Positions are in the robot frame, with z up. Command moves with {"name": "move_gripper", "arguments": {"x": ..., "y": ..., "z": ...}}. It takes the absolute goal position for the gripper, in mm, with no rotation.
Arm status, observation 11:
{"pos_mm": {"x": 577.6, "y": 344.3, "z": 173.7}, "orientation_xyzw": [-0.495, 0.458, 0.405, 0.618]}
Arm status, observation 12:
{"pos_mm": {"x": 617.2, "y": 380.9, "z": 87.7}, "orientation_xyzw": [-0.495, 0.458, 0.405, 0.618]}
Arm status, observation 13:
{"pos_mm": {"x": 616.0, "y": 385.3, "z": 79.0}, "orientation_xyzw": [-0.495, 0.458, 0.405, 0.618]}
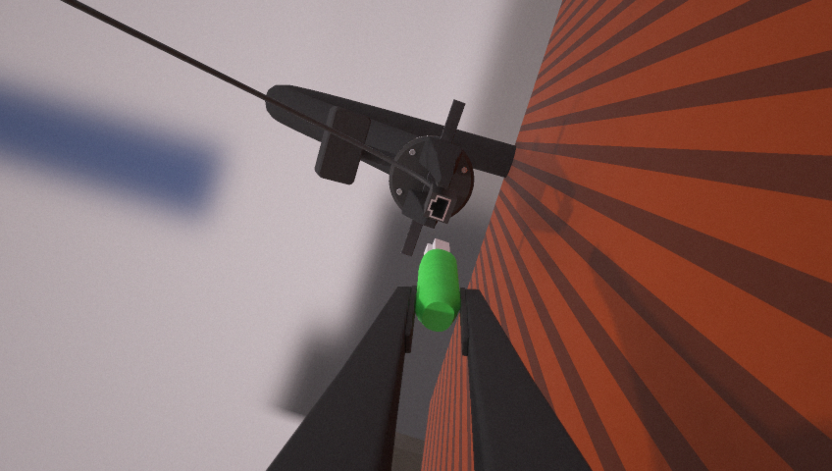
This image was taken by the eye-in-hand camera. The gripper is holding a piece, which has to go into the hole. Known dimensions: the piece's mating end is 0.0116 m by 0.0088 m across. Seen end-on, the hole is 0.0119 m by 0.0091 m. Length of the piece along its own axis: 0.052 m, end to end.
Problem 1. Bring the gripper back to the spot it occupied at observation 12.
{"name": "move_gripper", "arguments": {"x": 617.2, "y": 380.9, "z": 87.7}}

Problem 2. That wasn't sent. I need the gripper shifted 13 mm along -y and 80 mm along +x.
{"name": "move_gripper", "arguments": {"x": 696.0, "y": 372.3, "z": 79.0}}
